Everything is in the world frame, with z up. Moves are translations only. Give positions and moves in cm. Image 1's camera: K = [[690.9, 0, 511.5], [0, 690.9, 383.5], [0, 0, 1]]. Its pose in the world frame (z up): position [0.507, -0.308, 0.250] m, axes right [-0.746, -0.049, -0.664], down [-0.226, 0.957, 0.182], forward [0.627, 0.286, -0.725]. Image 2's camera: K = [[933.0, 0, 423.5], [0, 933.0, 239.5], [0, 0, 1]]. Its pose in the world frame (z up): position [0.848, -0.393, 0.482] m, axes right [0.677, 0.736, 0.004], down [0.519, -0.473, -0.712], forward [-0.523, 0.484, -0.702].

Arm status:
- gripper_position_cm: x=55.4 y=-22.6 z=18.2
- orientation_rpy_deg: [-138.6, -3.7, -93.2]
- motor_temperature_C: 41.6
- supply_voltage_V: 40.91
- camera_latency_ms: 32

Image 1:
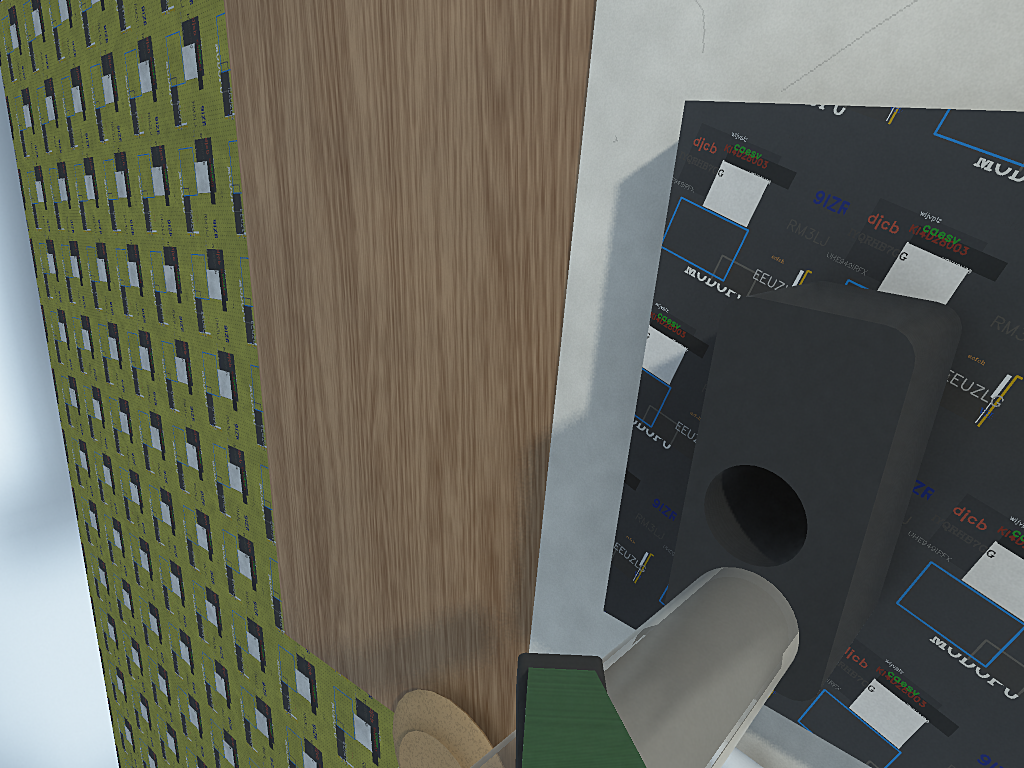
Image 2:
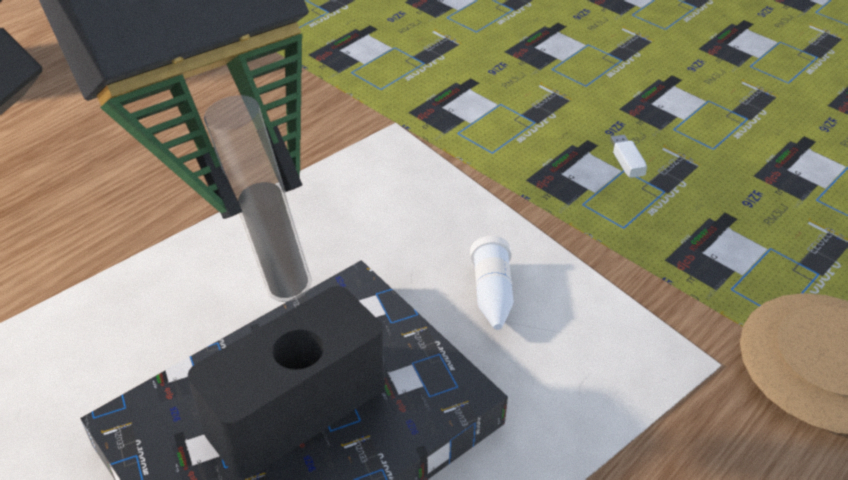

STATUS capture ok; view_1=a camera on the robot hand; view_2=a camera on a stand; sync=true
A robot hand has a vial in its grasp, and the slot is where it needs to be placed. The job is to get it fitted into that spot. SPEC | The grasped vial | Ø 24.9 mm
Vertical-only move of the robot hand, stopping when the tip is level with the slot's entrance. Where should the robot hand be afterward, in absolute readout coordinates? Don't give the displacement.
x=55.4 y=-22.6 z=14.7
